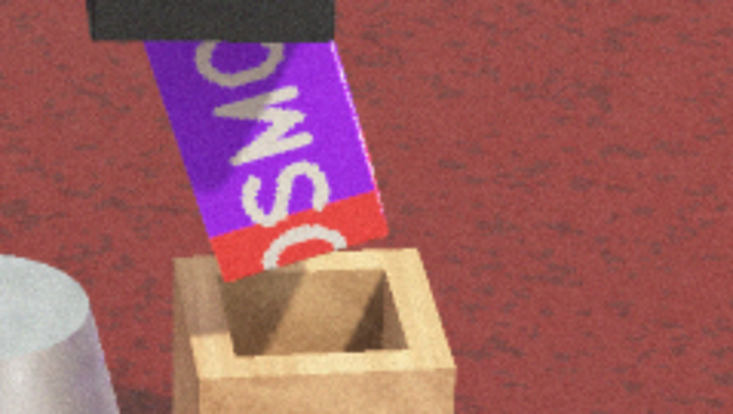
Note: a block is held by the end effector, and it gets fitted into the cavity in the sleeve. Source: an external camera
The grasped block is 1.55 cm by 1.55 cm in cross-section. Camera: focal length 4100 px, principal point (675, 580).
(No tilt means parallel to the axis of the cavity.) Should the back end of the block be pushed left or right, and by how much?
Right, 17°
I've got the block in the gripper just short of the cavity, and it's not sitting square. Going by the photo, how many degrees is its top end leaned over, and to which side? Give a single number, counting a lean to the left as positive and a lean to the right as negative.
17°
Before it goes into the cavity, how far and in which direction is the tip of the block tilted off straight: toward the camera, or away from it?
2° away from the camera
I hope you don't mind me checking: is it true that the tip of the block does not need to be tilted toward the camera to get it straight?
No
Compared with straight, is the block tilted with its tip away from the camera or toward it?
It's tilted with its tip away from the camera.
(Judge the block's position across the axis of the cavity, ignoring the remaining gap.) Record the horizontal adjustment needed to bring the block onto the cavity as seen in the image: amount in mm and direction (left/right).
1.3 mm right
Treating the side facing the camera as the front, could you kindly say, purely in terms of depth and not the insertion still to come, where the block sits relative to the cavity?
In front of it
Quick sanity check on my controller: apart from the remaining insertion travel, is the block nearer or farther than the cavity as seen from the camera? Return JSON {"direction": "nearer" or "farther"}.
{"direction": "nearer"}
